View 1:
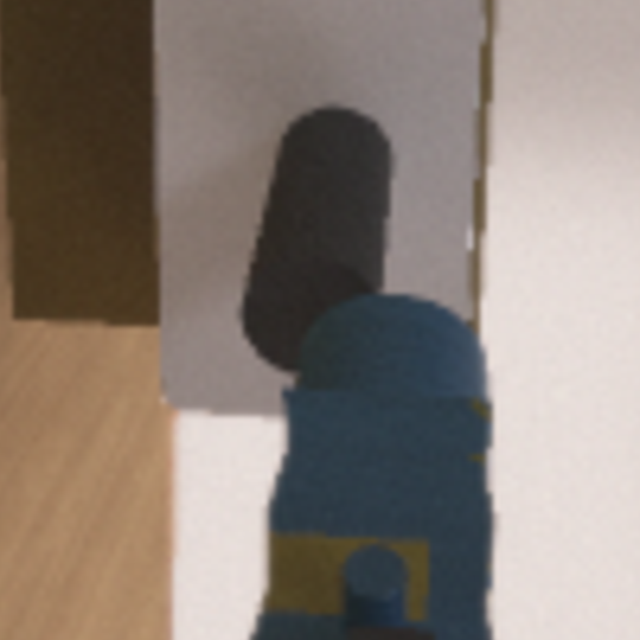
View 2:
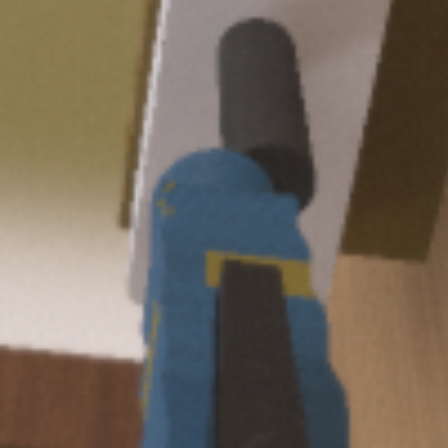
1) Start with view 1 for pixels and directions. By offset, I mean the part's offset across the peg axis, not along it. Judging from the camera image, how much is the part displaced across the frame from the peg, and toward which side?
8.9 mm toward the right

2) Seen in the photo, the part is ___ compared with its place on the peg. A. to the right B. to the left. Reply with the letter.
A

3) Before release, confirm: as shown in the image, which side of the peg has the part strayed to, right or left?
Right

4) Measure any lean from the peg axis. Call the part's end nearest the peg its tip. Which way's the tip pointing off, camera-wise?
Toward the camera.

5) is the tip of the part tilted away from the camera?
no

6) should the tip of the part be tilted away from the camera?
yes
